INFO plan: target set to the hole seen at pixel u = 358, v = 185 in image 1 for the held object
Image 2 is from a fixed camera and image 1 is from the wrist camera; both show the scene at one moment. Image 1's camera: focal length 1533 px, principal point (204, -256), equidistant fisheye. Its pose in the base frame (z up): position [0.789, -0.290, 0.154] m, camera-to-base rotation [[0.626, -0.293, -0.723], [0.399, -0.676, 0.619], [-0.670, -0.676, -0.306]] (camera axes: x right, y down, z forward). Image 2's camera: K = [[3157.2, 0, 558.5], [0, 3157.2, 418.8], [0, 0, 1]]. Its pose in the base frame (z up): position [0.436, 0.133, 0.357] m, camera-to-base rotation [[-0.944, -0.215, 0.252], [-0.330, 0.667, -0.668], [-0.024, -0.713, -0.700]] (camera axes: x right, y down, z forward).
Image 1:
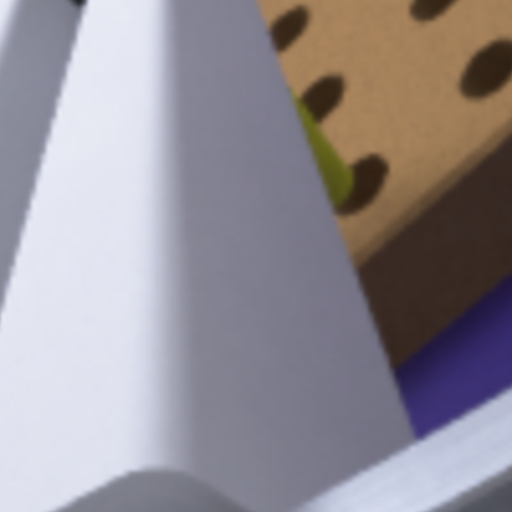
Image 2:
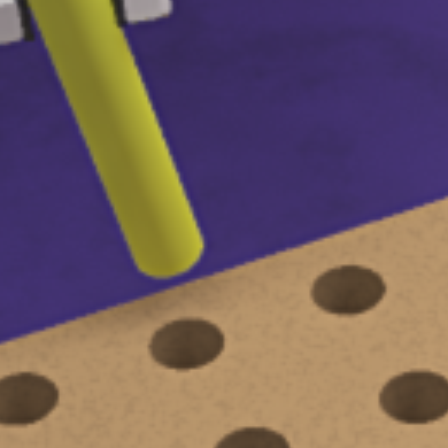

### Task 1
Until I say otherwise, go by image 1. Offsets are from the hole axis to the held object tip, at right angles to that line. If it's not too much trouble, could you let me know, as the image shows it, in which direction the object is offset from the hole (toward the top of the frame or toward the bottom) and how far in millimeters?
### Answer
Toward the bottom of the frame, 4.6 mm

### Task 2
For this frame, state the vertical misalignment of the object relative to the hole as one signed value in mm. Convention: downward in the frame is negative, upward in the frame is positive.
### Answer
-4.6 mm

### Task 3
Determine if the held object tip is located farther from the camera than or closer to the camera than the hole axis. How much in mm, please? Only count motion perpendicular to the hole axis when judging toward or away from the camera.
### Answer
closer, 9.7 mm

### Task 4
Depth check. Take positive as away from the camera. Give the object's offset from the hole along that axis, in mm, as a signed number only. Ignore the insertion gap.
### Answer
-9.7

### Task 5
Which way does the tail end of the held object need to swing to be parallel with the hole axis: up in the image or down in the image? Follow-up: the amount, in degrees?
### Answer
down, 11°

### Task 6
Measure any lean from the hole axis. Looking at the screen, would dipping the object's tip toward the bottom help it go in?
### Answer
No

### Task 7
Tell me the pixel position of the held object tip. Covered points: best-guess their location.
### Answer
(321, 194)

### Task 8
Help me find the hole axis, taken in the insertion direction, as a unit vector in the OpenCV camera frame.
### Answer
[0.67, 0.68, 0.31]

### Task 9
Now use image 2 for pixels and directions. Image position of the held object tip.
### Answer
(168, 250)

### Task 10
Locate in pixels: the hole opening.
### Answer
(186, 343)

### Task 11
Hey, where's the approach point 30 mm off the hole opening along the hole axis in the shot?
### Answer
(165, 197)

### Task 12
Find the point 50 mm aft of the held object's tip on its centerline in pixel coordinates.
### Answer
(80, 27)

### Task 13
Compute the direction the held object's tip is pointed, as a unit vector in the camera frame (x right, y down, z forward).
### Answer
[0.16, 0.60, 0.79]

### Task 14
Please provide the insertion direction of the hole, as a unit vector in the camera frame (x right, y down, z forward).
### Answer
[0.02, 0.71, 0.70]

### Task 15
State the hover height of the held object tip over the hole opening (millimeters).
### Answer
10.3 mm

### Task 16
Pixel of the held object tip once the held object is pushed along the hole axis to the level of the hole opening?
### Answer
(175, 299)

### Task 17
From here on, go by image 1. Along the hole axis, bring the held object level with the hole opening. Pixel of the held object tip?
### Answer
(365, 231)

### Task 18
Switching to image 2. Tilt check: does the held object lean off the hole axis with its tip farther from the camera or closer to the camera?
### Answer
farther

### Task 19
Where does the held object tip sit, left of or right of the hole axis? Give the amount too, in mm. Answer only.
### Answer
left, 0.7 mm

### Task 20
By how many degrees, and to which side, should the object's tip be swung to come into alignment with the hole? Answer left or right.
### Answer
9 degrees, left

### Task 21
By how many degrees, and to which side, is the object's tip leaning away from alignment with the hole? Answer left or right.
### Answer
9 degrees, right
